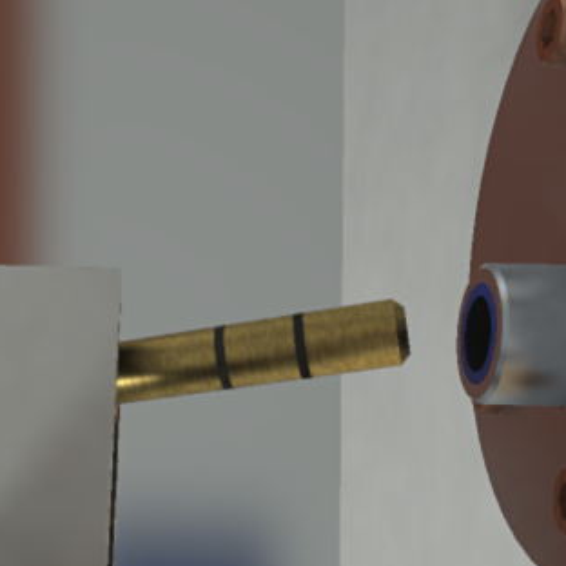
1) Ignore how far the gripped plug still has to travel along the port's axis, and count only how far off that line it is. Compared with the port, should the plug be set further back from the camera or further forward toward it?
Further forward
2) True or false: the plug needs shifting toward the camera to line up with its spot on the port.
True
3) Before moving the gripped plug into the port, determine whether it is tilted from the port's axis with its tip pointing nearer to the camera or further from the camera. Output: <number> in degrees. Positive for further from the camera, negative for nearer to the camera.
-14
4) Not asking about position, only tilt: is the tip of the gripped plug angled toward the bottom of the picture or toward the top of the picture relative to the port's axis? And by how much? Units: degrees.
10° up
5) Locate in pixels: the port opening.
(478, 334)
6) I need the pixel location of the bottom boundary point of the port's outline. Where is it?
(475, 372)
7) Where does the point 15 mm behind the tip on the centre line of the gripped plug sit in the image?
(246, 354)
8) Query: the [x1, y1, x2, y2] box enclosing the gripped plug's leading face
[404, 307, 410, 354]
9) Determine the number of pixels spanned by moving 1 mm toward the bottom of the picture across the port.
11.0
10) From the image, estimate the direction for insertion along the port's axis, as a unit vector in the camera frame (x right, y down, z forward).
[1.00, 0.03, -0.08]
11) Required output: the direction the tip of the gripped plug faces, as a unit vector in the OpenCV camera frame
[0.94, -0.12, -0.33]
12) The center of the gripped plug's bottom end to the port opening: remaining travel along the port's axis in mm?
5.9 mm
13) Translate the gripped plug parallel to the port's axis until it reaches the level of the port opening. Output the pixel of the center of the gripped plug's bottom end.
(473, 332)
